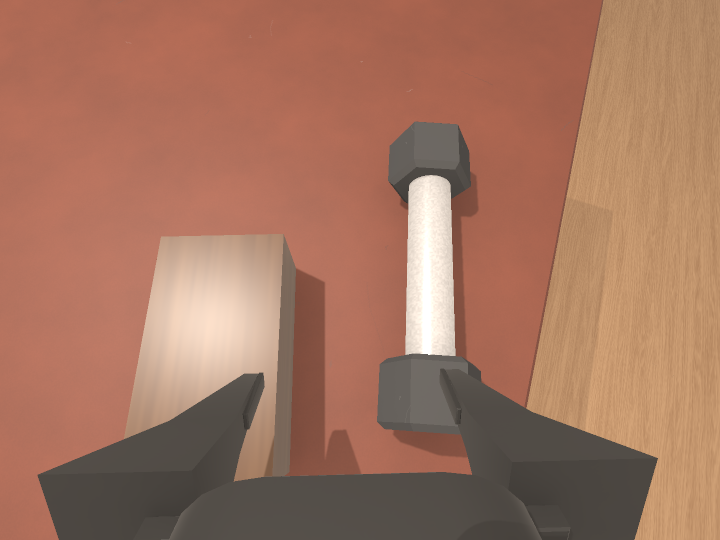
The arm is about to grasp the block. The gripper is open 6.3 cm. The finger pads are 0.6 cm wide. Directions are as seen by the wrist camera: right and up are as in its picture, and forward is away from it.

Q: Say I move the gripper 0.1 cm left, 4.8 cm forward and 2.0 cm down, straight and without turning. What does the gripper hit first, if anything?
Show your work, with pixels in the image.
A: Path of the gripper's tip: (352, 377) to (352, 390)
Height above the table: 6.6 cm to 1.4 cm
After 2.2 cm, a finger hits the block at (273, 390).
Answer: The block
